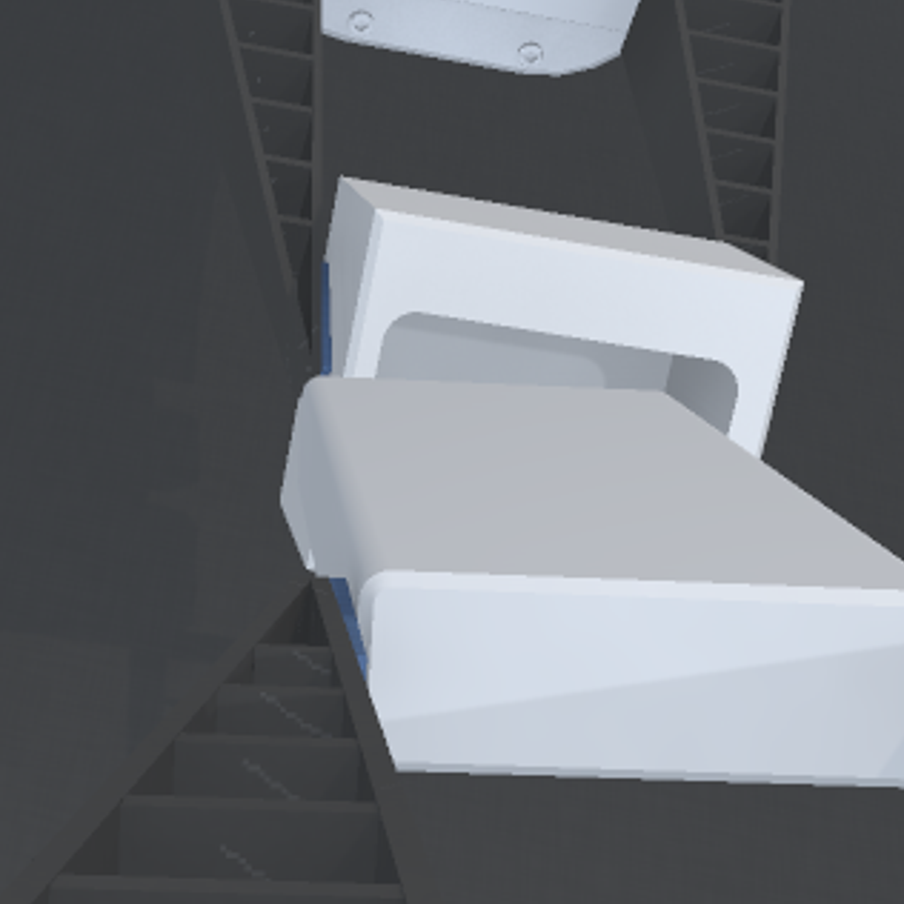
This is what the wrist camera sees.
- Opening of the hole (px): (553, 408)
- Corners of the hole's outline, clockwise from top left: (388, 307), (745, 365), (711, 504), (360, 452)
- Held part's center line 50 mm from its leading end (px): (546, 529)
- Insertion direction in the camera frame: [-0.12, -0.29, 0.95]
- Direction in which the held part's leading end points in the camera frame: [-0.04, -0.22, 0.97]
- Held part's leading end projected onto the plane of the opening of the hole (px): (445, 396)
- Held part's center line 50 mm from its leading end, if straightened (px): (582, 563)

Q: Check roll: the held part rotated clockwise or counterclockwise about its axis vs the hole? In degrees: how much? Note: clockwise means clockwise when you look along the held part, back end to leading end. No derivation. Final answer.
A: Counterclockwise, 7.2°

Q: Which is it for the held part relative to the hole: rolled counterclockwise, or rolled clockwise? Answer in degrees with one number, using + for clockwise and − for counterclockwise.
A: -7.2

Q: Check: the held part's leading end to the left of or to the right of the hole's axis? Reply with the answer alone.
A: Left

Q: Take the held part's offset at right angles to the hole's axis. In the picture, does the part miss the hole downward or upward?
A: It misses upward in the picture.

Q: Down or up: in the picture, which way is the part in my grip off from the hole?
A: up

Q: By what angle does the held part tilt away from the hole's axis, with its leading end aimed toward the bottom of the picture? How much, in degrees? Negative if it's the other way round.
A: 4.3

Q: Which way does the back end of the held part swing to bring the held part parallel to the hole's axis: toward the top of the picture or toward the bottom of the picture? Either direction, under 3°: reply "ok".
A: Down

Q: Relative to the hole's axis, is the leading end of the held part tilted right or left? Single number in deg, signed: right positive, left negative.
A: 4.4

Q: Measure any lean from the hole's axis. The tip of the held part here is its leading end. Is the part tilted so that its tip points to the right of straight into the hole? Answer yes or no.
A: yes

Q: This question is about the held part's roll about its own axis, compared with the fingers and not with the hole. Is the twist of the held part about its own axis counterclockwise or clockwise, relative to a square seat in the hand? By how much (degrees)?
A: 0.0°
